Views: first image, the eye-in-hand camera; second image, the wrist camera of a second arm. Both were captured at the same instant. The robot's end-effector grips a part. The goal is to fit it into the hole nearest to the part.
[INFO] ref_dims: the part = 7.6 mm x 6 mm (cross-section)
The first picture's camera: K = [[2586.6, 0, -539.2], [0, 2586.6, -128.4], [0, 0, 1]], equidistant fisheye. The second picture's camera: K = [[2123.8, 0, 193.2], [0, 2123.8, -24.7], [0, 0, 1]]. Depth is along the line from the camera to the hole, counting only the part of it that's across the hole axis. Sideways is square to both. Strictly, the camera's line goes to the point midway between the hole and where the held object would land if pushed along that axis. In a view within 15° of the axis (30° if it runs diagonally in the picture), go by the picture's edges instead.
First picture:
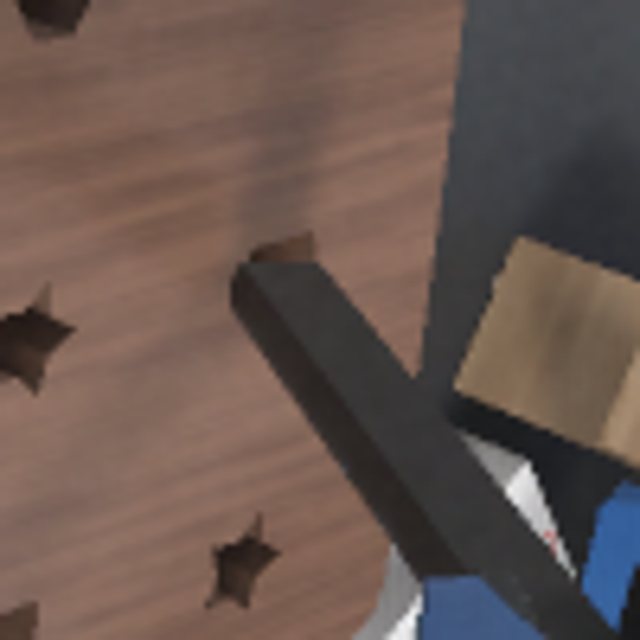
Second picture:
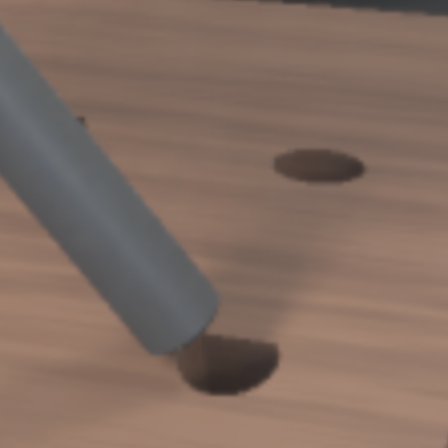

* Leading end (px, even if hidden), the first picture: (275, 286)
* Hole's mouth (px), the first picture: (279, 271)
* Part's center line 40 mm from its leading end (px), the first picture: (454, 525)
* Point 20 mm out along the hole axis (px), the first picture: (477, 354)
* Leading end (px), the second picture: (185, 325)
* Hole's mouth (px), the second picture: (228, 359)
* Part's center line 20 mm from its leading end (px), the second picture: (37, 145)
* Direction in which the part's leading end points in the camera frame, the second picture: [0.58, 0.76, 0.29]
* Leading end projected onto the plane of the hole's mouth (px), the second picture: (190, 350)
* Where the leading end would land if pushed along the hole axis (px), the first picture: (249, 275)
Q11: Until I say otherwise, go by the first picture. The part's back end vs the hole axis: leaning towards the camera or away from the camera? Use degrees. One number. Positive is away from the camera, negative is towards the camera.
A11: -27
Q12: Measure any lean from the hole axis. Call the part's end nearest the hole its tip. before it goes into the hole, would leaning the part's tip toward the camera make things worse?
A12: no
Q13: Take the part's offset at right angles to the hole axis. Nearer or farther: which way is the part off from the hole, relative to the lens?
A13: Nearer
